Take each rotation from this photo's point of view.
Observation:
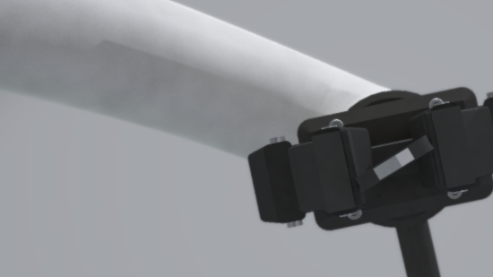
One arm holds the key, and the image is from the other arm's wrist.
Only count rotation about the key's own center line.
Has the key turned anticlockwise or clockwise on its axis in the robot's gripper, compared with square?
anticlockwise

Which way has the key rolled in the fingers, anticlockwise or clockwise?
anticlockwise
